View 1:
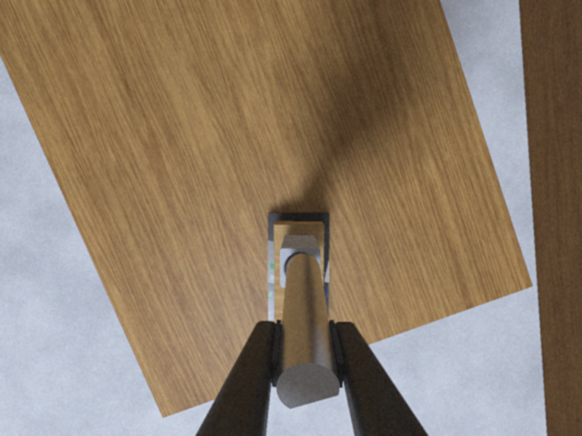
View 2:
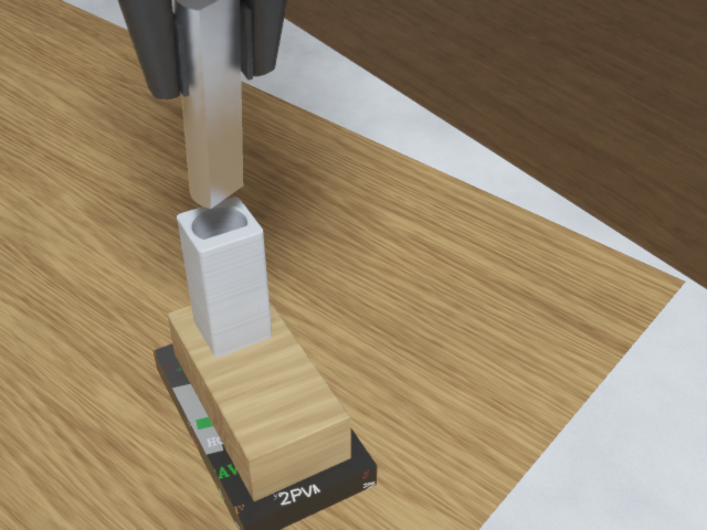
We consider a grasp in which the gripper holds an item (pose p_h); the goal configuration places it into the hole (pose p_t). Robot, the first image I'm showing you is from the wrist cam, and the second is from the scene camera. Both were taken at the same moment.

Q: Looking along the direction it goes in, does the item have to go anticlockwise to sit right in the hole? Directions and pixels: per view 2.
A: No
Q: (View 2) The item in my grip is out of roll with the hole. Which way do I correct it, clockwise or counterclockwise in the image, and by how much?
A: Clockwise, by 21°.
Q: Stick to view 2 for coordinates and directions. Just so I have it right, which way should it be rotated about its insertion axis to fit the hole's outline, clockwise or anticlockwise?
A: Clockwise
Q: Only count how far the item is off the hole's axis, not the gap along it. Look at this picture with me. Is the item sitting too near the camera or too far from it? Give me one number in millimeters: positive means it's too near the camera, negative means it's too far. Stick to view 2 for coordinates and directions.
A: -2.7 mm
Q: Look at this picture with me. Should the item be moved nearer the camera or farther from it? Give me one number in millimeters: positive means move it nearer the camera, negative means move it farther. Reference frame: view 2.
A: +2.7 mm
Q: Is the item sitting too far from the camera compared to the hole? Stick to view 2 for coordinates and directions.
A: Yes
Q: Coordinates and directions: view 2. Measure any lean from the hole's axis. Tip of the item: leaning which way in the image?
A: Left
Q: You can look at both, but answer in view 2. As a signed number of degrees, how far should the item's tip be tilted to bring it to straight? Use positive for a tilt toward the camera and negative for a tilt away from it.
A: +11°
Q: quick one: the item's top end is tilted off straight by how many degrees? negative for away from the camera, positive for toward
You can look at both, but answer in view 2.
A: +11°
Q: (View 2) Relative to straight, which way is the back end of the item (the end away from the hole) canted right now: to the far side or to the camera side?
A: Camera side
